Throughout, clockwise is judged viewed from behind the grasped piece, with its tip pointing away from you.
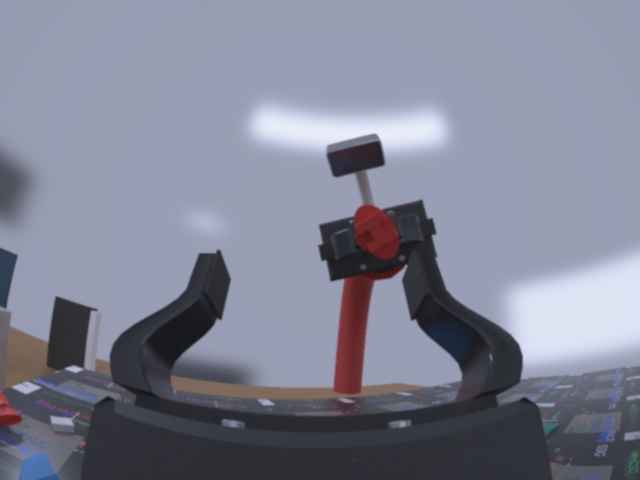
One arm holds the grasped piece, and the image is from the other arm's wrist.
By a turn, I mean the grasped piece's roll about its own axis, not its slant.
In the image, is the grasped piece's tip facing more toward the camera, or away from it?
toward

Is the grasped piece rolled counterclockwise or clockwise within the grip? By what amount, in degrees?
clockwise, 20°
